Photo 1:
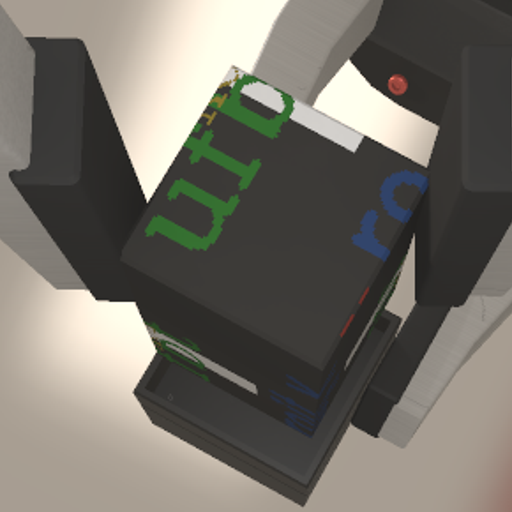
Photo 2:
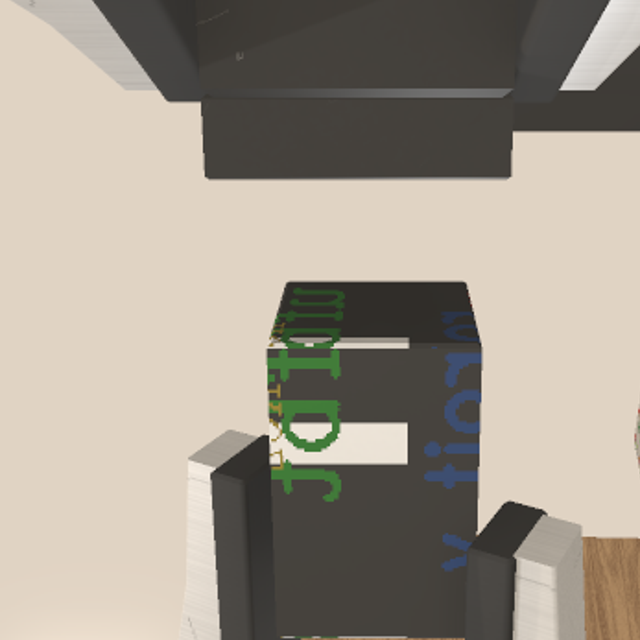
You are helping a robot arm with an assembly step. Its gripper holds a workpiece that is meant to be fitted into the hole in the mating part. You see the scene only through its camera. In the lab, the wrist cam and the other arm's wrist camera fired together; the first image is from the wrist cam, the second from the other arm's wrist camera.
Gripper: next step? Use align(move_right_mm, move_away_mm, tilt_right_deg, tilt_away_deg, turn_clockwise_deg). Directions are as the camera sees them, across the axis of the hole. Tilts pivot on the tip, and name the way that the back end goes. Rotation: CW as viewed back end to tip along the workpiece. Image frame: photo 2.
align(-1.7, 0.0, 0, 0, 0)
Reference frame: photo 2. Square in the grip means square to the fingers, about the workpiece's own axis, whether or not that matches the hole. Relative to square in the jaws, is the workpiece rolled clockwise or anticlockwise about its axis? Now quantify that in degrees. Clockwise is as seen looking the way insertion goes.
Clockwise, 28.2°
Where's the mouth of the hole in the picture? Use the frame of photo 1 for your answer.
(268, 354)
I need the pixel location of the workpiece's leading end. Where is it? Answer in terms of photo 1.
(277, 323)
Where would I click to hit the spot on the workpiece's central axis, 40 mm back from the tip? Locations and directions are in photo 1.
(276, 213)
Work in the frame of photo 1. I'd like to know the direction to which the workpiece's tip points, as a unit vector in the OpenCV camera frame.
[-0.02, 0.14, 0.99]
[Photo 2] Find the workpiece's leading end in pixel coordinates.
(375, 309)
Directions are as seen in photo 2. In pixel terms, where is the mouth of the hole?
(361, 152)
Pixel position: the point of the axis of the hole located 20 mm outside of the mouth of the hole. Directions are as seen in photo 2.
(362, 307)
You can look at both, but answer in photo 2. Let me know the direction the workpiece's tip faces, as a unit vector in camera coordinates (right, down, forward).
[0.00, -0.96, -0.29]
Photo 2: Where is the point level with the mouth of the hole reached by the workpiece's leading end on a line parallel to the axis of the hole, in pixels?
(374, 152)
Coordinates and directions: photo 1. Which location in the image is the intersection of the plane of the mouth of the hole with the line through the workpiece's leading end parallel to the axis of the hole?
(277, 359)
